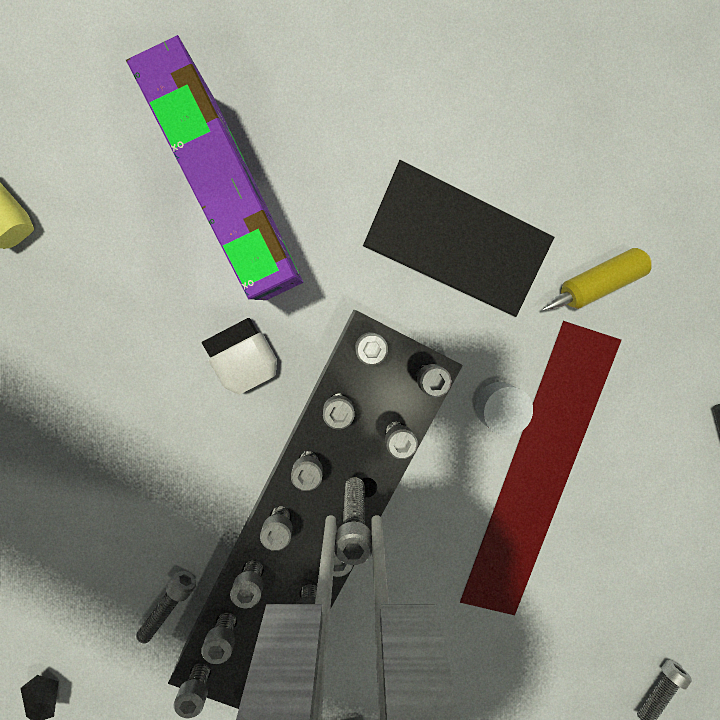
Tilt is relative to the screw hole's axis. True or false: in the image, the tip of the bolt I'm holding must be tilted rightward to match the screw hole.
False

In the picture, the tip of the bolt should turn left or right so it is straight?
left

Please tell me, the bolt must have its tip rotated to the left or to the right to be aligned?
To the left.

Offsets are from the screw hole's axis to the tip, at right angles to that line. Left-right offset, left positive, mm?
4.8 mm

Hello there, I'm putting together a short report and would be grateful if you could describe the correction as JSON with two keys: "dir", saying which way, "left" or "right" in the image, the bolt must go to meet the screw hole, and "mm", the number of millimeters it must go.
{"dir": "right", "mm": 4.8}

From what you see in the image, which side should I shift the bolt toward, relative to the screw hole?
The right

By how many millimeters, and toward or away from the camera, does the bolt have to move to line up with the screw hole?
6.8 mm away from the camera.

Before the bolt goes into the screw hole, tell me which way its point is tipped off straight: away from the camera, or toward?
Toward

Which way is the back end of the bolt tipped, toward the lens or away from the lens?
Away from the lens

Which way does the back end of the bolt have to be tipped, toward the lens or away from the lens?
Toward the lens
